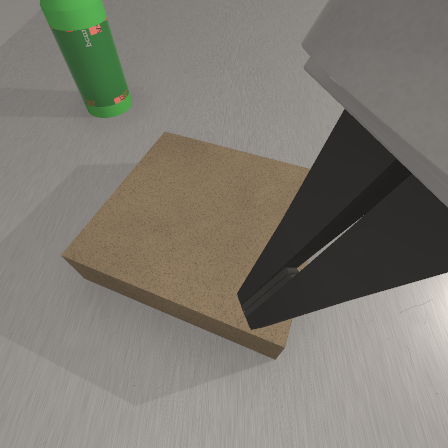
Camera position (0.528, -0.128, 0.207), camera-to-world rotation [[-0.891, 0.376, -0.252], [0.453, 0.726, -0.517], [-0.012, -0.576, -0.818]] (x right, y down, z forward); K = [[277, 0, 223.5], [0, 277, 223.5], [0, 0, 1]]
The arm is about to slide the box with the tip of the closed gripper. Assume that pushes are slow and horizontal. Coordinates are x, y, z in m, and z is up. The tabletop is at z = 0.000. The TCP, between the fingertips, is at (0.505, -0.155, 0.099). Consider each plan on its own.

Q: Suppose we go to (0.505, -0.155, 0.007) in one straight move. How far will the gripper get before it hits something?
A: About 0.061 m

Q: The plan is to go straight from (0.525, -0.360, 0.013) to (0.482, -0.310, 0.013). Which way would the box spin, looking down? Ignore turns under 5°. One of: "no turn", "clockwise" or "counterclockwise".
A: clockwise

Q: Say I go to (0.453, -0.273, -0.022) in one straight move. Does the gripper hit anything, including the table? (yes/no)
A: yes

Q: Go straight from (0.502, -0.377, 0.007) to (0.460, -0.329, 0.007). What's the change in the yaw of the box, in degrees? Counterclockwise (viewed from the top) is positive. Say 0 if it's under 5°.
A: -23

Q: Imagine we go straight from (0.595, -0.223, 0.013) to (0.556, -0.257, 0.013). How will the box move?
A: It slides, and turns clockwise by about 15° (seen from above).

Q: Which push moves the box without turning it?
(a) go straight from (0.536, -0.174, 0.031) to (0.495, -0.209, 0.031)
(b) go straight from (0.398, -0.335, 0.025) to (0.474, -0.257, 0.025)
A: (b)
